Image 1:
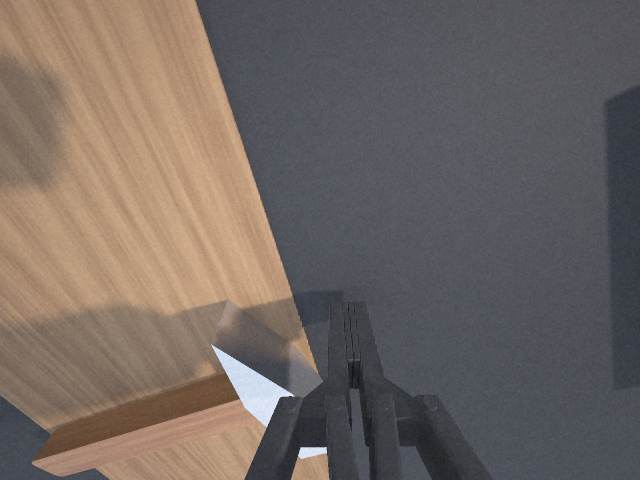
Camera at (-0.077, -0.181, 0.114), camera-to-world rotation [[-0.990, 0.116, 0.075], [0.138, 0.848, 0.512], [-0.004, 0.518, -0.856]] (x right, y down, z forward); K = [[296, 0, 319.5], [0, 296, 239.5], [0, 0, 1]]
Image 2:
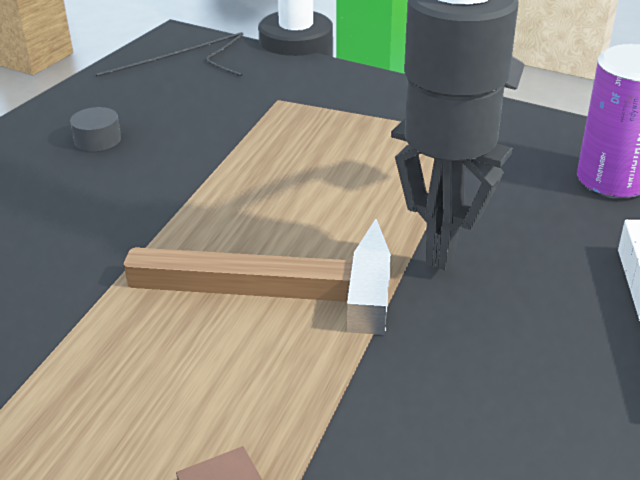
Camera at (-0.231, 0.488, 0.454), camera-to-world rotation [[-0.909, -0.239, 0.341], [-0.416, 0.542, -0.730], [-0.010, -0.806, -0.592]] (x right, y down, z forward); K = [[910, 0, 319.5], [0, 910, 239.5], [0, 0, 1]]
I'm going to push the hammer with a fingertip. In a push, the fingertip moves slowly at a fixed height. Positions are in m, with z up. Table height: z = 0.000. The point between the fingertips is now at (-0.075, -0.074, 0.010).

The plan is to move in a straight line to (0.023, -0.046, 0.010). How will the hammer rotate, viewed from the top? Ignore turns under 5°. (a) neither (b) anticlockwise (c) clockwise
b

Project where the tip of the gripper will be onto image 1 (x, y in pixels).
(178, 367)

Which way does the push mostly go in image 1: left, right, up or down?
left

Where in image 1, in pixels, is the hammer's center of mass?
(272, 396)

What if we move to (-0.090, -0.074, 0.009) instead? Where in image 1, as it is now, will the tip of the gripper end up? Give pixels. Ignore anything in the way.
(379, 311)

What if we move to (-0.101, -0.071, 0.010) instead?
(401, 314)

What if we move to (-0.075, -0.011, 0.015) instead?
(357, 400)
